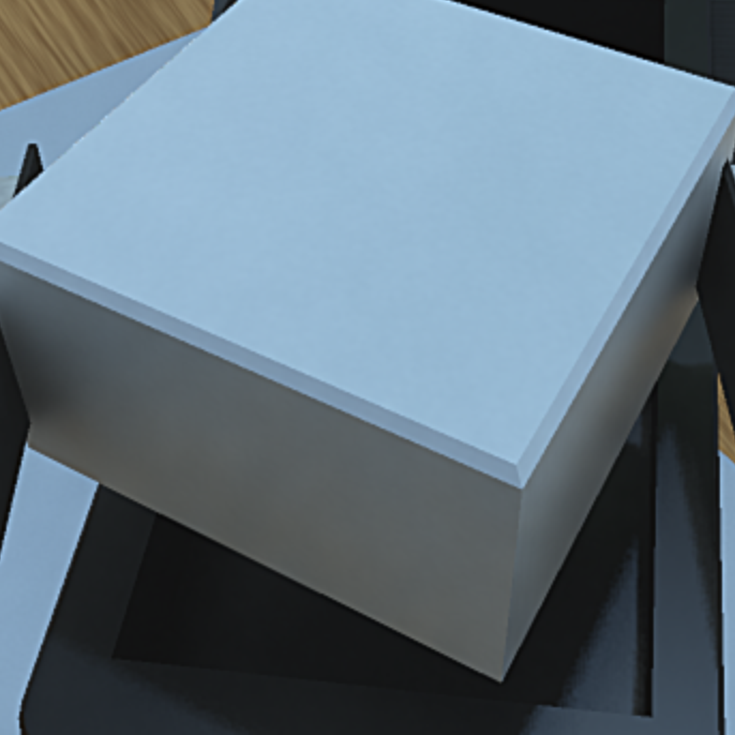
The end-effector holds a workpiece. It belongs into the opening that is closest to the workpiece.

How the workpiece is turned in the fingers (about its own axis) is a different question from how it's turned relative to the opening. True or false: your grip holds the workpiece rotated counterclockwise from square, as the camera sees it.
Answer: False
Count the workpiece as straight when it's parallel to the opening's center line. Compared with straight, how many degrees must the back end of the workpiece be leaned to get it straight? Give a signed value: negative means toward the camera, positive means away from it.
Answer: -3°
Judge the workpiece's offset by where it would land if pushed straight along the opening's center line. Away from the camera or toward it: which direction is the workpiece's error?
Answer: Away from the camera.
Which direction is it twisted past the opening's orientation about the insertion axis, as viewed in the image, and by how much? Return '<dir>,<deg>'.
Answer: clockwise,20
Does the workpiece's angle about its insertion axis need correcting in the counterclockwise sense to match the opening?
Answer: Yes.
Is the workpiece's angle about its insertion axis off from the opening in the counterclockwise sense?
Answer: No.
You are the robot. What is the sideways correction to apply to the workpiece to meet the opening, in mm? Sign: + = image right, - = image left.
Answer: +1.4 mm
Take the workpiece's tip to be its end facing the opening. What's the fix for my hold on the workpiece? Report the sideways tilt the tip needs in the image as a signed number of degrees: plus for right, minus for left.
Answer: 5°
